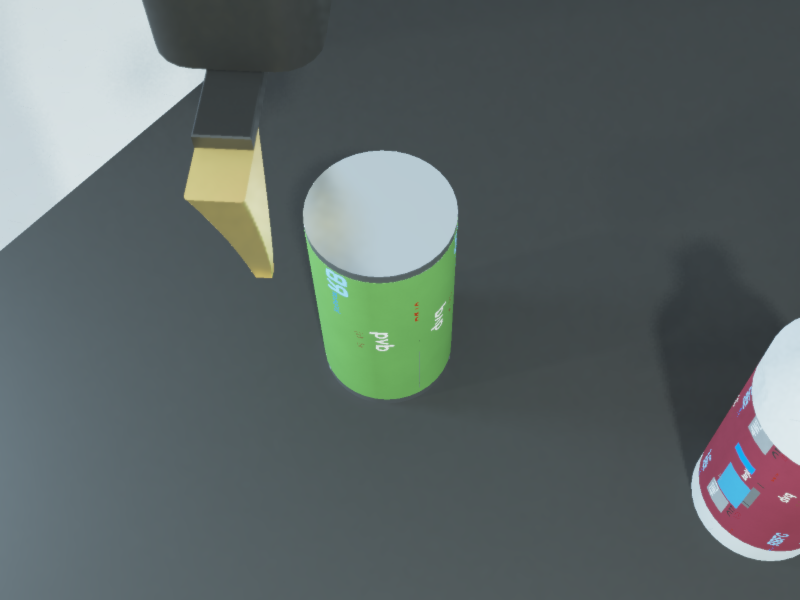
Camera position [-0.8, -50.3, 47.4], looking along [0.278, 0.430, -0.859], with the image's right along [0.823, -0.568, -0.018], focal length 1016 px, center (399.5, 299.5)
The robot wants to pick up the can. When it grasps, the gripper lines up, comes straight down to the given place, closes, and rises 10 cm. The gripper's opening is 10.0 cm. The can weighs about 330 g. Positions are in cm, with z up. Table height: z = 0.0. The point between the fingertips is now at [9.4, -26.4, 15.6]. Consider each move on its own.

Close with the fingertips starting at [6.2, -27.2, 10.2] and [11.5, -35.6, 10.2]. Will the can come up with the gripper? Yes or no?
No

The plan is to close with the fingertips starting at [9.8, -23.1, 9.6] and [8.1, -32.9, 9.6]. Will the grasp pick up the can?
No.

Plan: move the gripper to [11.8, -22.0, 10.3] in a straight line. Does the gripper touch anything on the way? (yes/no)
no

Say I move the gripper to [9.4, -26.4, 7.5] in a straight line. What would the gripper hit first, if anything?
Nothing

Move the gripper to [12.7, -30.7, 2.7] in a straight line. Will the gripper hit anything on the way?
Yes.

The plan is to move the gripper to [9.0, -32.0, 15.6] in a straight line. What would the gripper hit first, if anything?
Nothing
